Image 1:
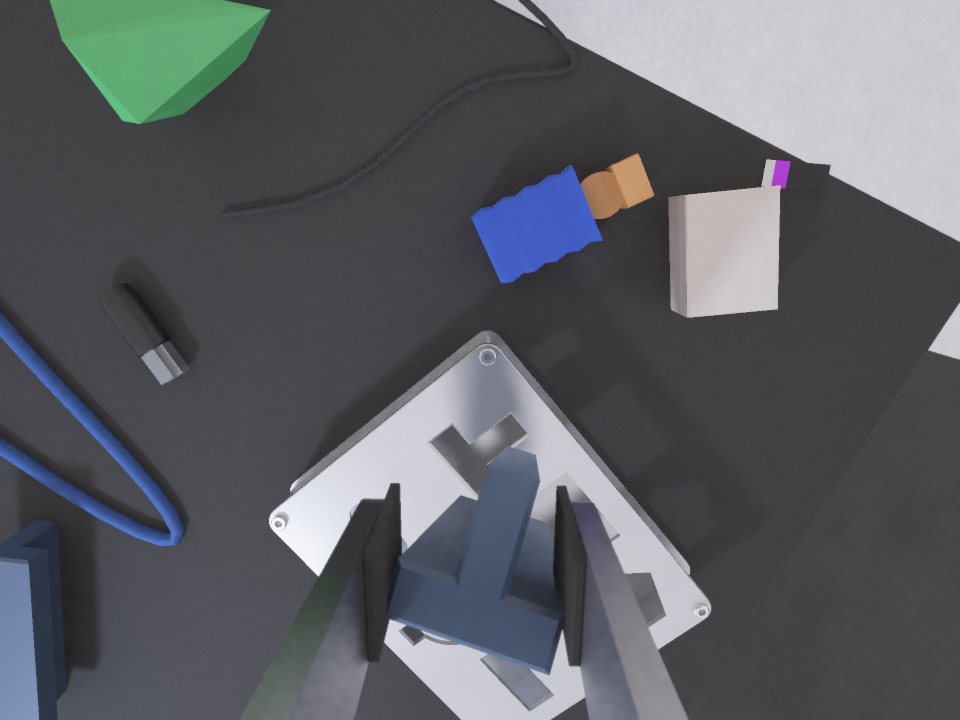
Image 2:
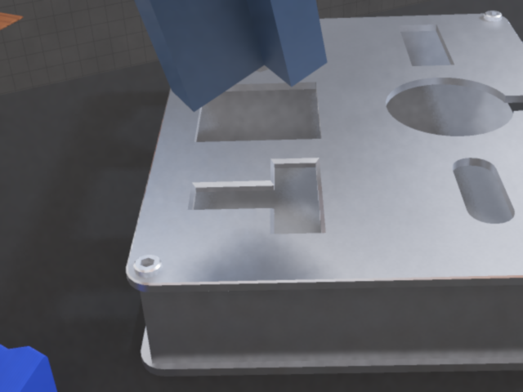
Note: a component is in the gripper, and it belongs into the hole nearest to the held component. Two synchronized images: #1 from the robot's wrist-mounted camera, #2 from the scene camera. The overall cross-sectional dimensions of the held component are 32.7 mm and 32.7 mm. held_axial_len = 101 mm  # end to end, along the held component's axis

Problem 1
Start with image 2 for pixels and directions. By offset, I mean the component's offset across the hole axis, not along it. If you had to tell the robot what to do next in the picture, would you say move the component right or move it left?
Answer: I'd say move it right.
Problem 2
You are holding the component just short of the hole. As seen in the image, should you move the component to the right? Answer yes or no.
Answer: Yes
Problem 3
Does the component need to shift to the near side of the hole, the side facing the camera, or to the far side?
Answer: near
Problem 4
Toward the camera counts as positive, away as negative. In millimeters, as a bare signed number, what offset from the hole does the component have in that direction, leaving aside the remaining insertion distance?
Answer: -8
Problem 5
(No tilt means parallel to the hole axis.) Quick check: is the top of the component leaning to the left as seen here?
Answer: Yes.
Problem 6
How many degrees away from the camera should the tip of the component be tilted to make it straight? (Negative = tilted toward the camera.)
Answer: -18°
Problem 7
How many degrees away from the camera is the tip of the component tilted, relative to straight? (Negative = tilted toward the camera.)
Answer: 18°
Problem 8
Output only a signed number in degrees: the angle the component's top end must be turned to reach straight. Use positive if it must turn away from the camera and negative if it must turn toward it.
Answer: 18
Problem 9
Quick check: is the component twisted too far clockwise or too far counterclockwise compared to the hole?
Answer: counterclockwise
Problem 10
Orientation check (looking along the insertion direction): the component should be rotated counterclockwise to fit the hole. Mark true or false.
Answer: False
